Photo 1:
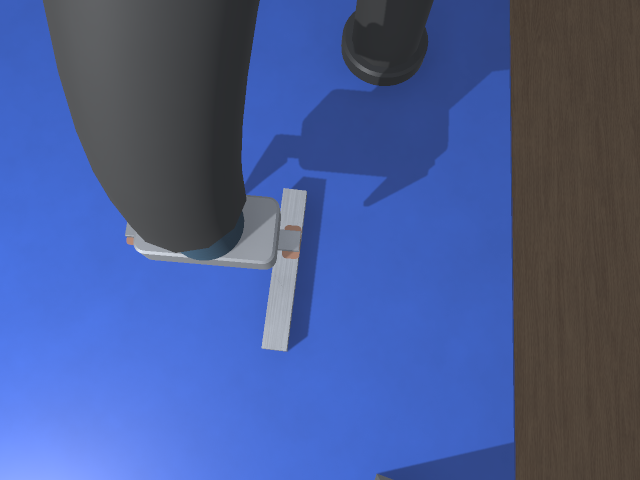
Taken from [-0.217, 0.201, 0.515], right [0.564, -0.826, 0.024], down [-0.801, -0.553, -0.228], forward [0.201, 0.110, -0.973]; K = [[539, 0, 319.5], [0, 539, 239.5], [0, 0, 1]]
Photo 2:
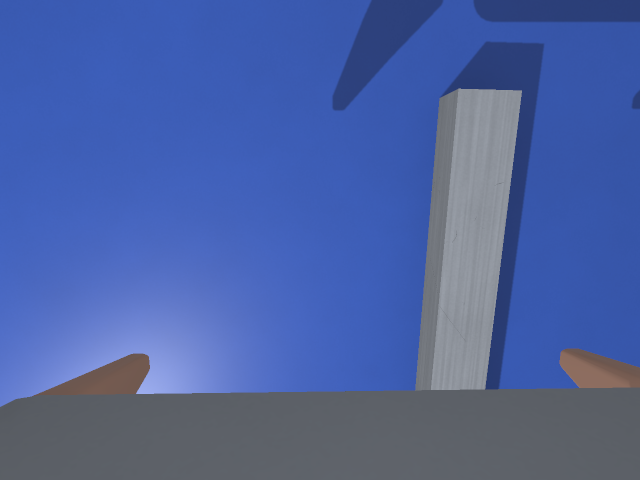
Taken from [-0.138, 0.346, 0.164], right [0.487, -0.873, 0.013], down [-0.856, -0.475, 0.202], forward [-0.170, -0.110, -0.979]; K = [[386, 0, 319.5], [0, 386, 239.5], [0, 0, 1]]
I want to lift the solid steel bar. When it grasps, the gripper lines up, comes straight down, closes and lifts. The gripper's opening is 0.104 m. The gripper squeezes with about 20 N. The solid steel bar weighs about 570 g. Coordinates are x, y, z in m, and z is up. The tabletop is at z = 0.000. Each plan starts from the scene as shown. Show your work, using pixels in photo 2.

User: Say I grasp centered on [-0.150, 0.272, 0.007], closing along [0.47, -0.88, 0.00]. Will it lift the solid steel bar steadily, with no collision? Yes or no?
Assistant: Open fingertips: [332, 270] and [576, 273]
Their height above the table: 0.007 m
Way in: clear.
The fingers overlap it by 0.014 m from their tips.
Width at the pads: 0.022 m
Once gripped, the pads press on it head-on.
Weight: about 570 g
Center of mass: [458, 285], 0.005 m horizontally from the middle of where it's gripped
The pads can hold that.
Answer: Yes

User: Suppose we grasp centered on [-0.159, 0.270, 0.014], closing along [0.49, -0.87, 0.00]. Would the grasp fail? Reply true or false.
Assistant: Open fingertips: [326, 297] and [577, 294]
Their height above the table: 0.014 m
Way in: clear.
The fingers overlap it by 0.008 m from their tips.
Width at the pads: 0.022 m
Once gripped, the pads press on it head-on.
Weight: about 570 g
Center of mass: [458, 285], 0.004 m horizontally from the middle of where it's gripped
The pads can hold that.
Answer: false

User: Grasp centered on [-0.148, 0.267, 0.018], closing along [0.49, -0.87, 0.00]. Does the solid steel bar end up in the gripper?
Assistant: Open fingertips: [347, 283] and [608, 280]
Their height above the table: 0.018 m
Way in: clear.
The fingers overlap it by 0.003 m from their tips.
Width at the pads: 0.022 m
Once gripped, the pads press on it head-on.
Weight: about 570 g
Center of mass: [458, 285], 0.004 m horizontally from the middle of where it's gripped
The pads can hold that.
Answer: Yes

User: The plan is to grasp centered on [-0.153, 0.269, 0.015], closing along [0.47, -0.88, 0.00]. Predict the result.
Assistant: Open fingertips: [336, 285] and [590, 290]
Their height above the table: 0.015 m
Way in: clear.
The fingers overlap it by 0.006 m from their tips.
Width at the pads: 0.022 m
Once gripped, the pads press on it head-on.
Weight: about 570 g
Center of mass: [458, 285], 0.001 m horizontally from the middle of where it's gripped
The pads can hold that.
Answer: It's held firmly, and lifts cleanly.

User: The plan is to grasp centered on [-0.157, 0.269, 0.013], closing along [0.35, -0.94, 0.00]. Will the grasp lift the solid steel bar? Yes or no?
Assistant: Open fingertips: [332, 275] and [576, 310]
Their height above the table: 0.013 m
Way in: clear.
The fingers overlap it by 0.008 m from their tips.
Width at the pads: 0.022 m
Once gripped, the pads press on it about 5° from head-on.
Weight: about 570 g
Center of mass: [458, 285], 0.003 m horizontally from the middle of where it's gripped
The pads can hold that.
Answer: Yes
